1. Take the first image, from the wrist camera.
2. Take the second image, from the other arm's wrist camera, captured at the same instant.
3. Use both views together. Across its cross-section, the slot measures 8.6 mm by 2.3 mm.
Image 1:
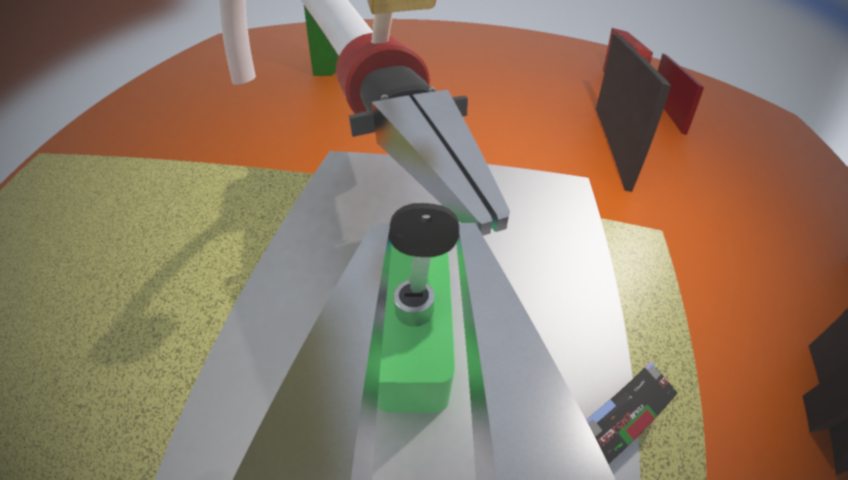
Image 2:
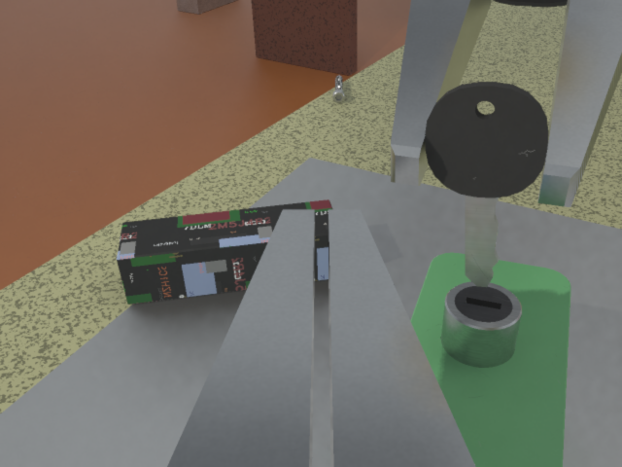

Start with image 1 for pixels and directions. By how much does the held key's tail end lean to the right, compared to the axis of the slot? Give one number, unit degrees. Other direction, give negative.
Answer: 6
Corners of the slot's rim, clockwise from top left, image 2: (466, 297), (501, 303), (500, 309), (465, 303)
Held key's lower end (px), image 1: (415, 290)
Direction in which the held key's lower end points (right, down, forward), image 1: [-0.10, 0.68, 0.72]
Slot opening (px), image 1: (413, 294)
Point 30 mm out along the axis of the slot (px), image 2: (498, 199)
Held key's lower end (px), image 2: (482, 284)

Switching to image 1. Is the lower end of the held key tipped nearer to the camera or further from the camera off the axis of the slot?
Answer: Further
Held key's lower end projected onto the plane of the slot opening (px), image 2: (480, 299)
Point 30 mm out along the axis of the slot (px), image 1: (412, 250)
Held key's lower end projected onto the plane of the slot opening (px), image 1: (415, 297)

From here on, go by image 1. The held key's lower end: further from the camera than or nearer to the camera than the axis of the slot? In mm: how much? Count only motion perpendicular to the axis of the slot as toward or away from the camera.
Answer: 1 mm nearer

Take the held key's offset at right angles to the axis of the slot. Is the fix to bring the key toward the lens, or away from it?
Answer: Away from the lens, 1 mm.
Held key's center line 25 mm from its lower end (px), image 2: (484, 194)
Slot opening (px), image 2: (483, 303)

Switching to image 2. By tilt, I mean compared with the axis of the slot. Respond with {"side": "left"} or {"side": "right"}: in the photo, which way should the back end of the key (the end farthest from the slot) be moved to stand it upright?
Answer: {"side": "right"}

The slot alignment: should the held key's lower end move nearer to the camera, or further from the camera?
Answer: Nearer
